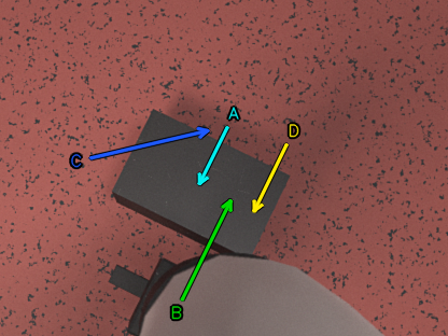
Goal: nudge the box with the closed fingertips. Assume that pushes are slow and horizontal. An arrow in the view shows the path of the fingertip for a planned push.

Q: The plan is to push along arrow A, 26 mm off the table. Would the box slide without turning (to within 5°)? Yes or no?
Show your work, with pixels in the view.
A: The push goes from (227, 127) to (199, 183).
In the view, it goes mostly down.
The center of mass is at (196, 190).
The push's line passes through the center of mass.
Pushing down, through the center of mass, slides it with almost no turn.
Answer: Yes
